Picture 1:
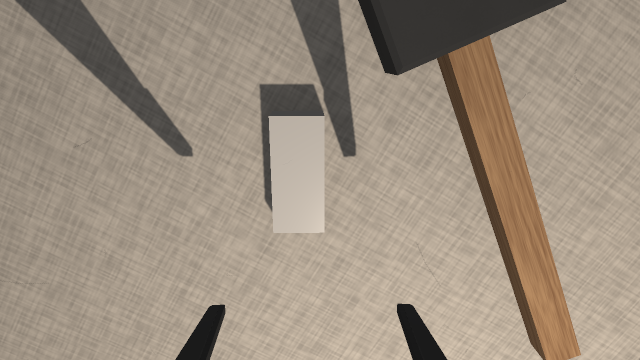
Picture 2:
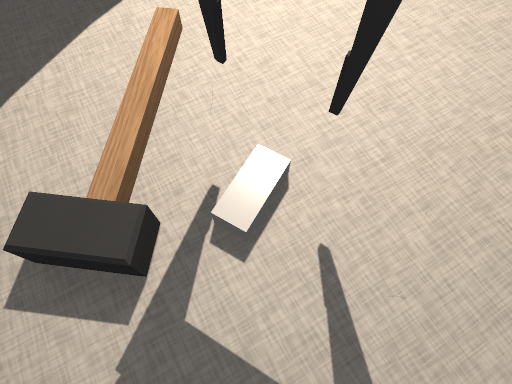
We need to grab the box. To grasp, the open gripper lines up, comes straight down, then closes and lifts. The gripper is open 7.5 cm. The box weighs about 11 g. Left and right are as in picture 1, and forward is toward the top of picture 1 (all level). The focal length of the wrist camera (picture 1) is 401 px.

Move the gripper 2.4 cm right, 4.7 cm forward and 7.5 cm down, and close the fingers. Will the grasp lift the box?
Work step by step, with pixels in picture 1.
Open fingertips: (288, 162) and (416, 162)
Their height above the table: 0.8 cm
Way in: a finger hits the box at (284, 171).
Answer: No
